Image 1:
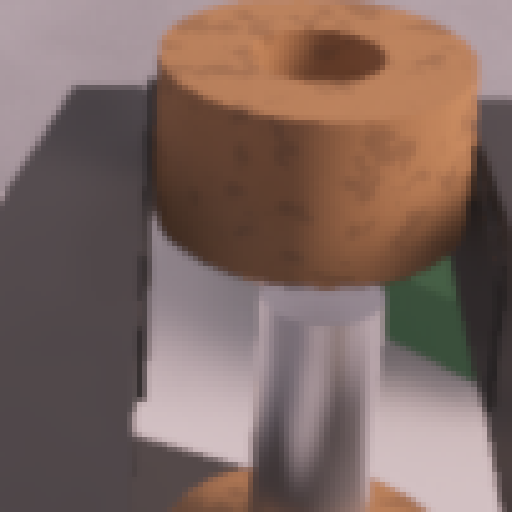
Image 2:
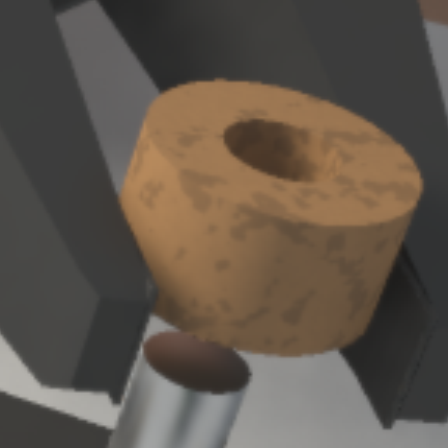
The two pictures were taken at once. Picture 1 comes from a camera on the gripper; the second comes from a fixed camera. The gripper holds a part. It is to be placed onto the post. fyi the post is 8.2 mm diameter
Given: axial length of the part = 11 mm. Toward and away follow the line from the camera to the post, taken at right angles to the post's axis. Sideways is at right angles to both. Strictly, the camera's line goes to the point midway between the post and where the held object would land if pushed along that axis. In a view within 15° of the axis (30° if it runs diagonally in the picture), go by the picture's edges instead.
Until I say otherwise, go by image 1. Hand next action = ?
Shift the part 1.2 mm right and 1.6 mm to the far side. Then push it straight on.
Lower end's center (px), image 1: (308, 217)
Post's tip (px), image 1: (322, 295)
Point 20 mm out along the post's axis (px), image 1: (341, 13)
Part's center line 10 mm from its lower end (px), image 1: (317, 74)
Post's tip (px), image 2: (196, 361)
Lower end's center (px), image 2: (235, 281)
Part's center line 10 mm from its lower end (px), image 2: (277, 166)
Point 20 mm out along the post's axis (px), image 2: (280, 132)
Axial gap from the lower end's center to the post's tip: 6.5 mm
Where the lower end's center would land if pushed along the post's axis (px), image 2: (209, 352)
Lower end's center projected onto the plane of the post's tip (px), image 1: (302, 305)
